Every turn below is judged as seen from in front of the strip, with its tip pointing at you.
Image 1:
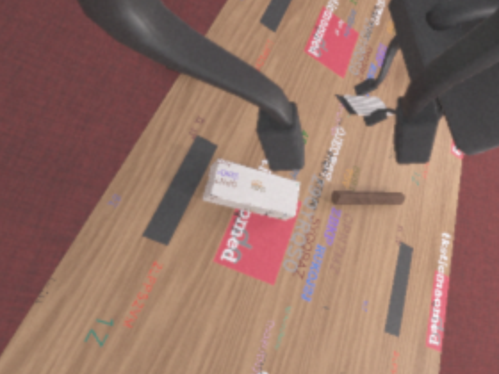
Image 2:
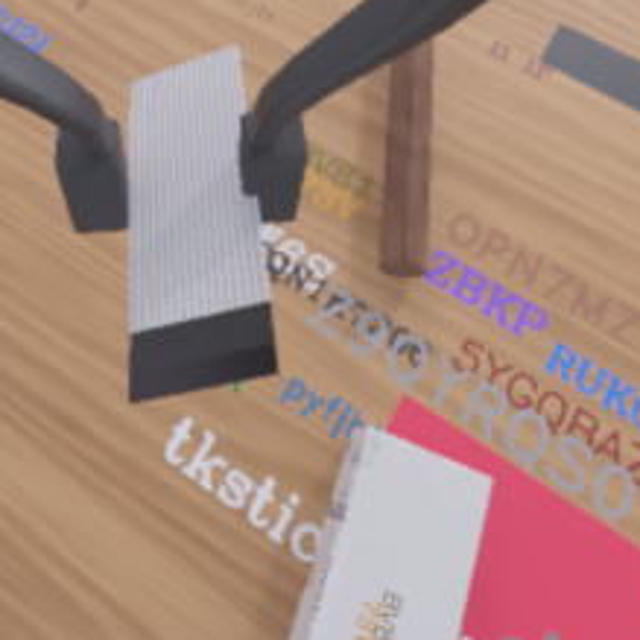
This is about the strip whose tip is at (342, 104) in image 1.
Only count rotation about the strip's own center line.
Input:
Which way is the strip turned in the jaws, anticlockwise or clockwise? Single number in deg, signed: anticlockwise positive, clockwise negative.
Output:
+23
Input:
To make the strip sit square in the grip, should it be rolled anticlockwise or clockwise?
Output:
clockwise
